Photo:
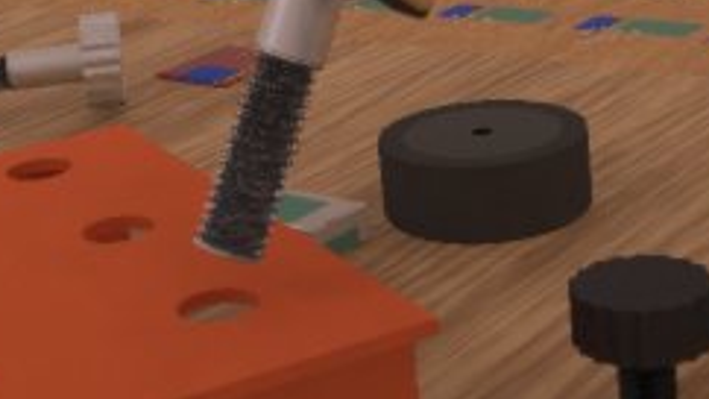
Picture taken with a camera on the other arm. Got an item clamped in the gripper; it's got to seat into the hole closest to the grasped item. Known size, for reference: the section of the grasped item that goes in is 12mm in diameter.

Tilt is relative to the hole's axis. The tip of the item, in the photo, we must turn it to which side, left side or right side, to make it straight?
right
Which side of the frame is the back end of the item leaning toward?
Right
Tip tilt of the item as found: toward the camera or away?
As found, the tip is tilted 11° toward the camera.
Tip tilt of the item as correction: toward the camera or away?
As correction, the tip should be tilted 11° away from the camera.
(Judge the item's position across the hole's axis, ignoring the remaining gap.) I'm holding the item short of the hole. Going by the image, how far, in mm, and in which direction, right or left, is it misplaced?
2.6 mm, right
